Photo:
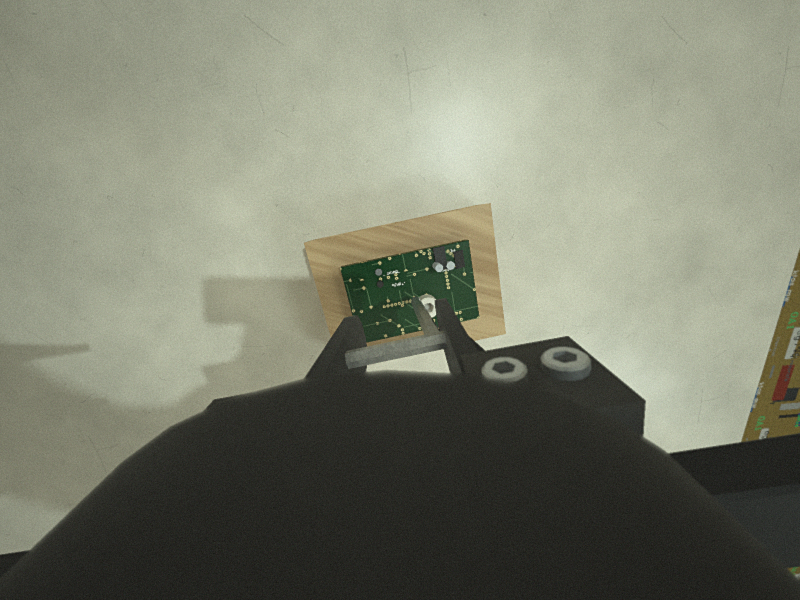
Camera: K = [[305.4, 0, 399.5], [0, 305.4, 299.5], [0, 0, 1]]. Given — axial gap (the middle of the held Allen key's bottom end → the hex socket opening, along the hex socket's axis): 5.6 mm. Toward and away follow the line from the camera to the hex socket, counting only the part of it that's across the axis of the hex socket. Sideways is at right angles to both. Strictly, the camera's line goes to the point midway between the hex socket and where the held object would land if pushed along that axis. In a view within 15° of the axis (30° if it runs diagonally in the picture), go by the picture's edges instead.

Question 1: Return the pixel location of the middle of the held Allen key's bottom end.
(415, 300)
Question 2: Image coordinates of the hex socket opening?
(428, 308)
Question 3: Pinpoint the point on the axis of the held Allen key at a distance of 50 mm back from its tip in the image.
(429, 328)
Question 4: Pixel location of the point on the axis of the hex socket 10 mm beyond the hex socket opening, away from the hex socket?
(432, 314)
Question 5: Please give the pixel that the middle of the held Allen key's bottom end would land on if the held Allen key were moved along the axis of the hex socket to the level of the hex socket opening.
(414, 297)
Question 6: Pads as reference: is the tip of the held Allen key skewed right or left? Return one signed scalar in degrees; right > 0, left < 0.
-3.8
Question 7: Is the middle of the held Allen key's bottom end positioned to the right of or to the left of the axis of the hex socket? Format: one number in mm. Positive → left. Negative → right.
3.7
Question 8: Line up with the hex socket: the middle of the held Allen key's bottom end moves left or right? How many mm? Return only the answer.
right, 3.7 mm
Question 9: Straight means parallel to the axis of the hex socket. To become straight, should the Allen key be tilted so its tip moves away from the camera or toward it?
It should be tilted so its tip moves toward the camera.
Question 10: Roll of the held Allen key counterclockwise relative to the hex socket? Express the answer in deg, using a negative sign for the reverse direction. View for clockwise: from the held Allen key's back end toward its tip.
-0.3
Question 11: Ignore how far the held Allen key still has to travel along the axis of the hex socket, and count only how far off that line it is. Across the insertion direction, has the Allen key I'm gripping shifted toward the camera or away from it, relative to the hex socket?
It has shifted toward the camera.
